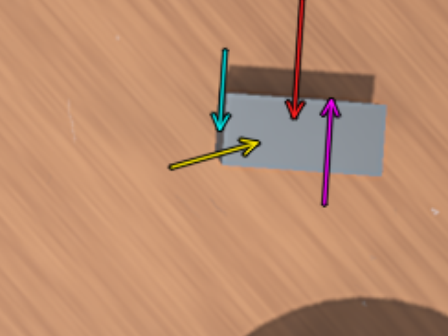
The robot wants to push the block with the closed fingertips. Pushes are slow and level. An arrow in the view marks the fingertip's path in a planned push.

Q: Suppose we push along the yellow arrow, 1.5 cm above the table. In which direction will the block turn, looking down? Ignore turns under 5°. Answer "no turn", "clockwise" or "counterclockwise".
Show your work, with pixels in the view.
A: The push goes from (171, 167) to (256, 143).
In the view, it goes mostly right.
The center of mass is at (294, 131).
The push's line passes through the center of mass.
Pushing right, through the center of mass, slides it with almost no turn.
Answer: no turn
